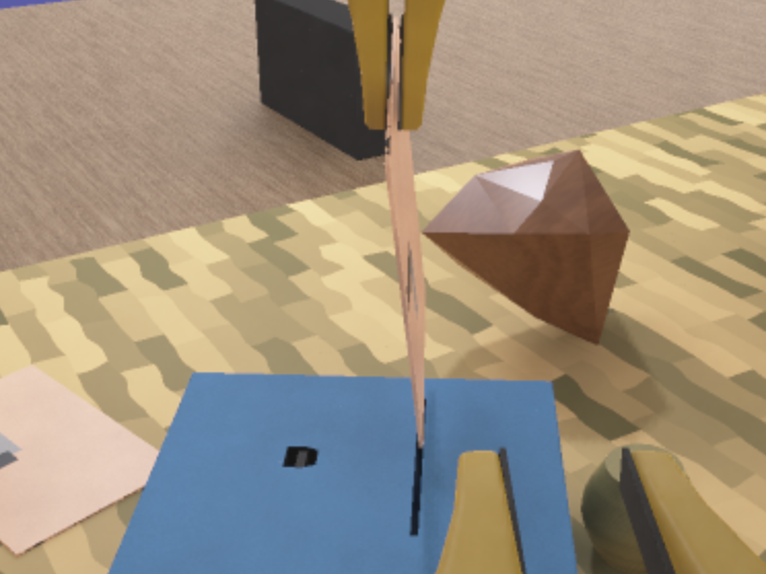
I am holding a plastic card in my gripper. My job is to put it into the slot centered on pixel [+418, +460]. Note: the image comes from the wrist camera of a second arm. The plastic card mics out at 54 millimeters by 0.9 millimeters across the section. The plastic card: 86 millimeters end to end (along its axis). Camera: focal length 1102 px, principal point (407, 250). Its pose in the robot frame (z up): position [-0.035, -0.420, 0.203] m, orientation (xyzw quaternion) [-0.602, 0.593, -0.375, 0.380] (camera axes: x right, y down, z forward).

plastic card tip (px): (422, 364)
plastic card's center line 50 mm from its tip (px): (406, 216)
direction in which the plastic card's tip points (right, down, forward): [0.08, 0.74, 0.66]
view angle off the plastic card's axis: 42.4°
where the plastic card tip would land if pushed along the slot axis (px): (422, 403)
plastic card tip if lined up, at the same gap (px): (419, 419)

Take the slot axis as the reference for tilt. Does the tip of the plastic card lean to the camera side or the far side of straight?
It leans to the far side, by 16.4°.

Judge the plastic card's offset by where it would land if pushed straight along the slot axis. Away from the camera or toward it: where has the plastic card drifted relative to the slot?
Away from it

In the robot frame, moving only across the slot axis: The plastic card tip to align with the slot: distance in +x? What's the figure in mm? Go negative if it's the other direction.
-25

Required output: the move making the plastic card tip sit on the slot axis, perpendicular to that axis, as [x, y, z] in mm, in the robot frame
[-25.0, 0.8, 0.0]

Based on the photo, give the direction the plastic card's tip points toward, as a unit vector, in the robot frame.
[0.28, -0.08, -0.96]

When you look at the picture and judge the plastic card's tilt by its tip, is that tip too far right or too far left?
The tip is too far right.

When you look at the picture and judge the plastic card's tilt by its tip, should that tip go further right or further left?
The tip should go further left.

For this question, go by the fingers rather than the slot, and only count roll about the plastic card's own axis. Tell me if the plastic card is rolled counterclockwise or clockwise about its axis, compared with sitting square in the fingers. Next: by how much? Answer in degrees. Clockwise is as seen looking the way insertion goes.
counterclockwise, 1.1°
